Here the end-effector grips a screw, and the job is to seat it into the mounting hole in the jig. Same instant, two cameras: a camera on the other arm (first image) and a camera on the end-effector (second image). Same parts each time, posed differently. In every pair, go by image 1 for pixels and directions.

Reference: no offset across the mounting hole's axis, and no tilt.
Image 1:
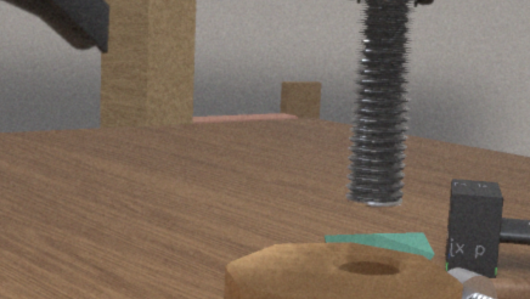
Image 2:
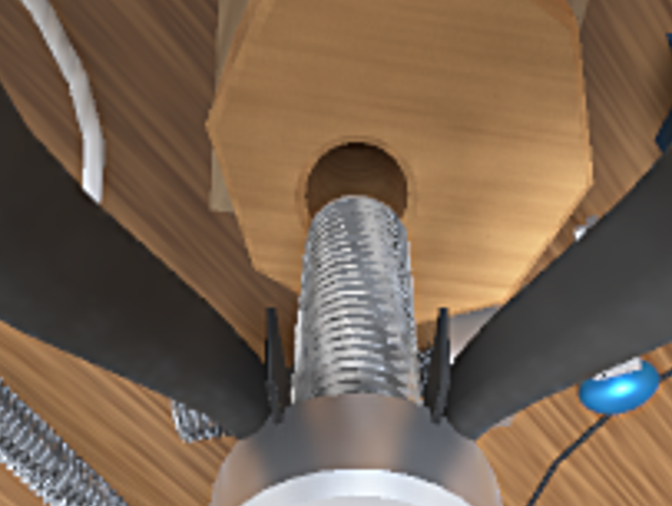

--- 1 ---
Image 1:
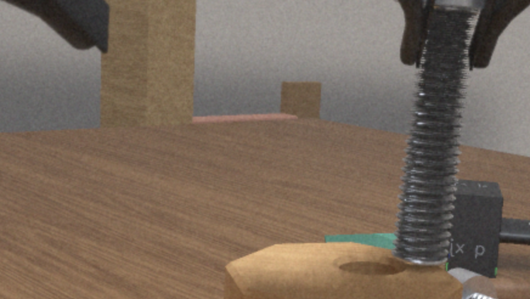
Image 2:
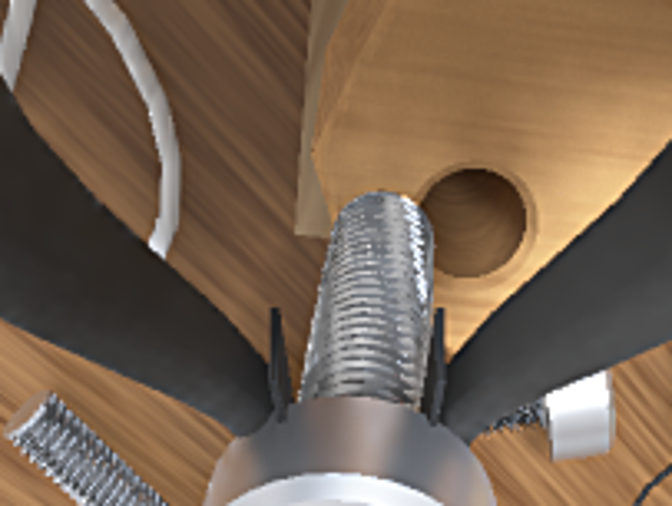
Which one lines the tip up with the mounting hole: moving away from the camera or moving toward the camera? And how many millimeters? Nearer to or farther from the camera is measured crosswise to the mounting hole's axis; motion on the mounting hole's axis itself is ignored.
3 mm toward
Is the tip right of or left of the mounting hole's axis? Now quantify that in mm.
17 mm right
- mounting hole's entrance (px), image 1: (369, 264)

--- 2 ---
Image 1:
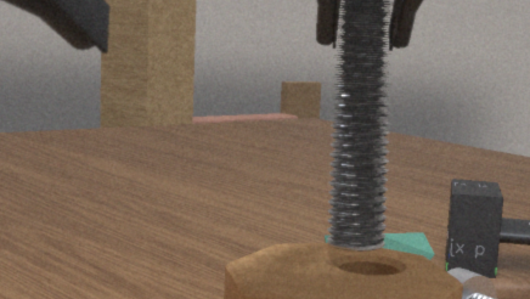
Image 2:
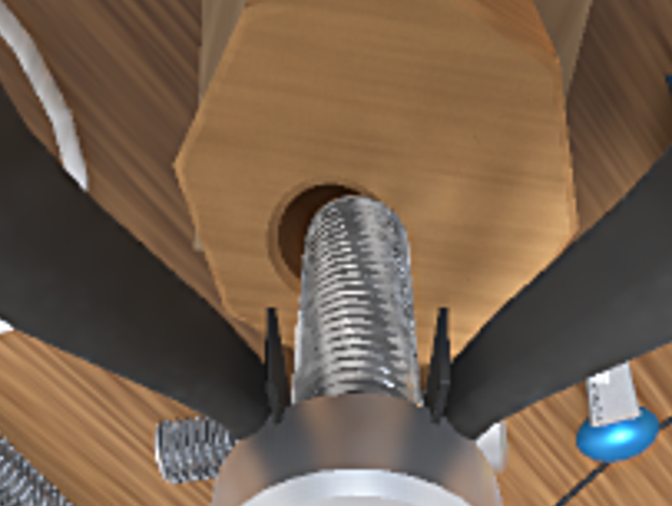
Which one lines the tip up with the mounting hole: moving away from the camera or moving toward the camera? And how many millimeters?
3 mm away
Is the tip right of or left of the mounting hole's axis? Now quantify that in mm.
5 mm left
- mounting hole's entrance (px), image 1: (369, 264)

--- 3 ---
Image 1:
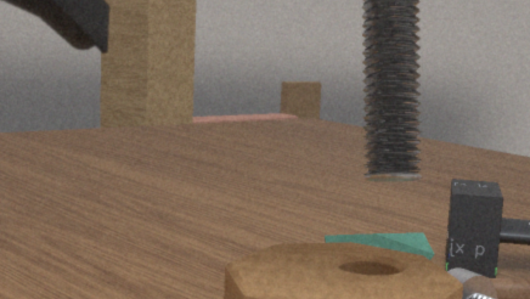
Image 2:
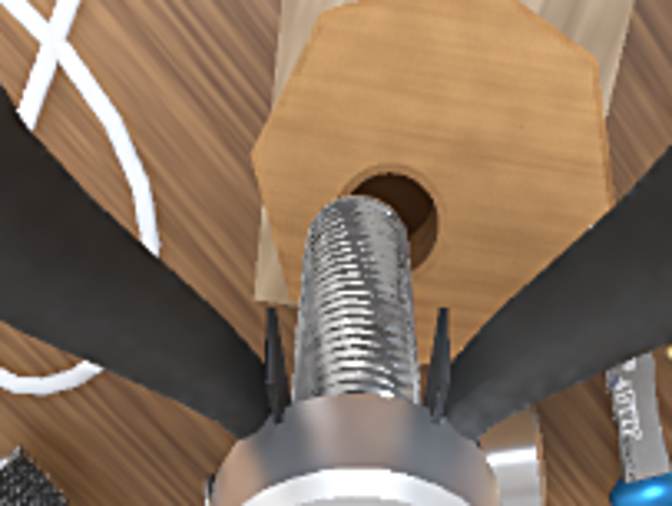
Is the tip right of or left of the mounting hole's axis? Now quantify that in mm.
6 mm right
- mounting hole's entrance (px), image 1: (369, 264)
